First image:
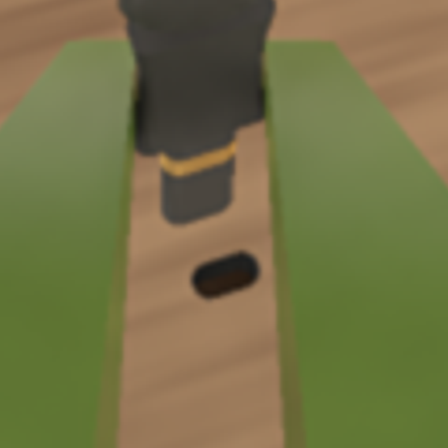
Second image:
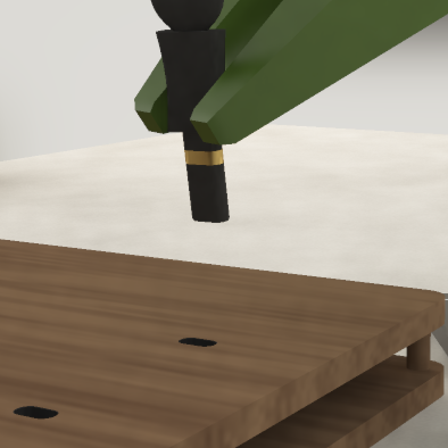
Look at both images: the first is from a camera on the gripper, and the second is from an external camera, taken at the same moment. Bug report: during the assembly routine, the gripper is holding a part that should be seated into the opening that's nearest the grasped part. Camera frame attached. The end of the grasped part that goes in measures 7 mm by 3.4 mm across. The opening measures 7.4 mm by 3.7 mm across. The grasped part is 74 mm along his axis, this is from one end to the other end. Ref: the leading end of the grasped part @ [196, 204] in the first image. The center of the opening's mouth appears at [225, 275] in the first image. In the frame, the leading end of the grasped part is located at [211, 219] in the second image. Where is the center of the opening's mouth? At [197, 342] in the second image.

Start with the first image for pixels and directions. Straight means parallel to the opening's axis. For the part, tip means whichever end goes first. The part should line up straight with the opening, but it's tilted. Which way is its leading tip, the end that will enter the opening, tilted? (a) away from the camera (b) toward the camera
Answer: b
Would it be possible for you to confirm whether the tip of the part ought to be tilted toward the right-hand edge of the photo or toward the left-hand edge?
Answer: It ought to be tilted toward the left-hand edge.
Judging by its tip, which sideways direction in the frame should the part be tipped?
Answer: Left
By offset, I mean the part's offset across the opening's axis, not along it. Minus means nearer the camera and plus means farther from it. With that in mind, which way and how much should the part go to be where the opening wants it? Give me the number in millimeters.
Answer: +1.9 mm
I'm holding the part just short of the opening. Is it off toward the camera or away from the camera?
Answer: It's off toward the camera.
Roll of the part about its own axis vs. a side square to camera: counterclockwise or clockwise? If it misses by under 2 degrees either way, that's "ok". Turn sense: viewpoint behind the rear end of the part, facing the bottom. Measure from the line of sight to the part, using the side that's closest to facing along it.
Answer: Counterclockwise
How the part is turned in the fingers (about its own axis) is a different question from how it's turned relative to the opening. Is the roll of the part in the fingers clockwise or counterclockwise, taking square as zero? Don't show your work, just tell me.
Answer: Counterclockwise
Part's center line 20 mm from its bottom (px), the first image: [199, 91]
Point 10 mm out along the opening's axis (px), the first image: [230, 238]
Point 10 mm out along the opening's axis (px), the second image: [194, 287]
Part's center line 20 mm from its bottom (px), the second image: [198, 102]
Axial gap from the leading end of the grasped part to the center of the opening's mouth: 22.4 mm
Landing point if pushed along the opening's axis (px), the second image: [217, 344]
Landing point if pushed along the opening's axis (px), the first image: [189, 289]
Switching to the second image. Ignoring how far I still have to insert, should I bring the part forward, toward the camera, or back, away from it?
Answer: I should bring it back.
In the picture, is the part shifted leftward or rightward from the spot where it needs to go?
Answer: It's shifted rightward.
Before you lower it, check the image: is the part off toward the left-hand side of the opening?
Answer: No
